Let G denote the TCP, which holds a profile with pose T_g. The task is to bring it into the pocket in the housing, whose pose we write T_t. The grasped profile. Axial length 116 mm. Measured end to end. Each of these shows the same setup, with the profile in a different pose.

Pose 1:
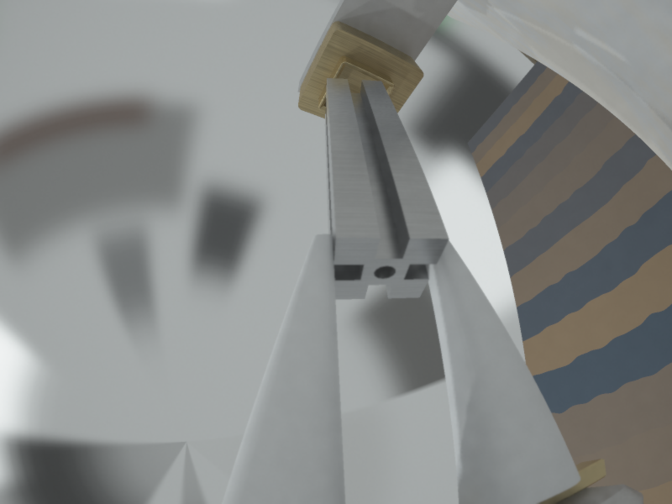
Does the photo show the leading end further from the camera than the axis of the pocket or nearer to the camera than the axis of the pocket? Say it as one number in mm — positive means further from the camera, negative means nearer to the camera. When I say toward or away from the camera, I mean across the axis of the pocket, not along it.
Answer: -7.8

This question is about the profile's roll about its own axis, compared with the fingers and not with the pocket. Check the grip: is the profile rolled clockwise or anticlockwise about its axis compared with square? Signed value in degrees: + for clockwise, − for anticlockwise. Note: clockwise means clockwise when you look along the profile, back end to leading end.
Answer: 0

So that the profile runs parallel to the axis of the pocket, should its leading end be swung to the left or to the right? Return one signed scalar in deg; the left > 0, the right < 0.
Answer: -1

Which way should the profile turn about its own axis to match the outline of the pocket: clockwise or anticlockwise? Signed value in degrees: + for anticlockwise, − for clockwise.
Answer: -23

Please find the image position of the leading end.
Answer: (352, 103)

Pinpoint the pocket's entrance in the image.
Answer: (356, 96)

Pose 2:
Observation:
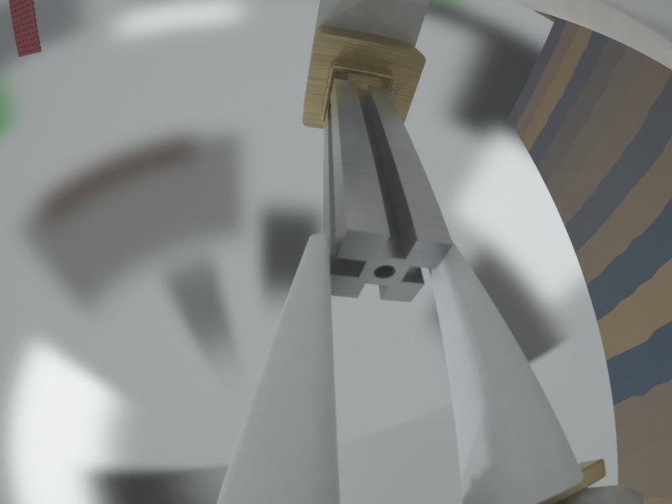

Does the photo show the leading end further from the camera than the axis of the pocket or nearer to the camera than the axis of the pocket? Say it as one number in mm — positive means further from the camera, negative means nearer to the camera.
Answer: 0.6

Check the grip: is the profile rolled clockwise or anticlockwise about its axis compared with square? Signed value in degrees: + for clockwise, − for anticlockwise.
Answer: 9

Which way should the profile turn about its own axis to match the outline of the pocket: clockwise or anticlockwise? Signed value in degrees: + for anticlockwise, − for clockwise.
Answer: 2

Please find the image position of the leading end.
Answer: (354, 107)

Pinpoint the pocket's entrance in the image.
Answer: (358, 100)

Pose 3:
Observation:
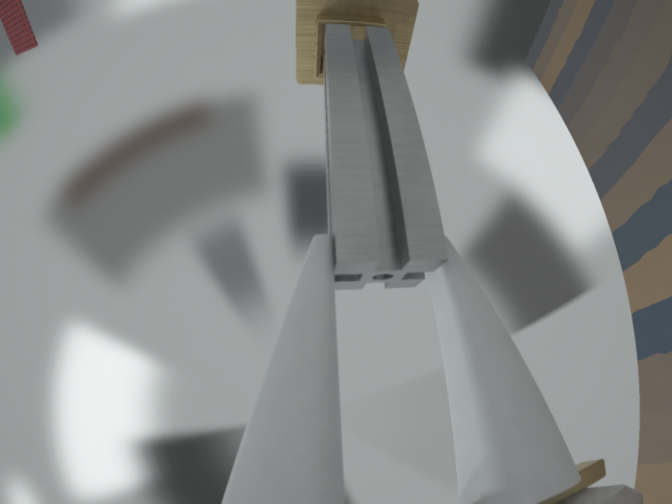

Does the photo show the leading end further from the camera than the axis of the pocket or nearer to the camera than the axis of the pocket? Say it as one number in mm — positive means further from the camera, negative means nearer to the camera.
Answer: -7.5

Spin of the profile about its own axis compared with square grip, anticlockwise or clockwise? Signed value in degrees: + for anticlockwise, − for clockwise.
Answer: 0

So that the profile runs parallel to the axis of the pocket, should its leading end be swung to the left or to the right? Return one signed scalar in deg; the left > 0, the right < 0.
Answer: 2

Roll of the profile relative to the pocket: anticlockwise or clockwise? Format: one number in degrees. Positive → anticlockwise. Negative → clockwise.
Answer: 0

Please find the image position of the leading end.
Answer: (354, 50)

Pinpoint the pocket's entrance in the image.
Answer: (349, 52)

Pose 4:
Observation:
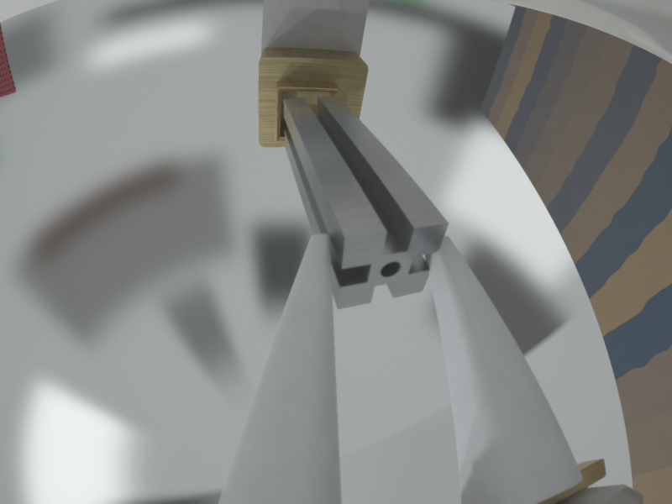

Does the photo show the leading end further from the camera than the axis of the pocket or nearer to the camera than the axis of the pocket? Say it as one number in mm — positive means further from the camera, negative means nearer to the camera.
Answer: -2.3

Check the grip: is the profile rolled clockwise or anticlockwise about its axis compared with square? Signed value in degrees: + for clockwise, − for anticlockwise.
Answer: 0

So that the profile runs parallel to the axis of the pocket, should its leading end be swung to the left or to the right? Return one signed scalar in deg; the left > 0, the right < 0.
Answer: -8

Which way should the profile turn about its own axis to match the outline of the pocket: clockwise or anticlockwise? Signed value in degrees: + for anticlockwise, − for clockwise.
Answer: -3

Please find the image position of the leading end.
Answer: (310, 121)

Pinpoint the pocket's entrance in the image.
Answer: (306, 116)
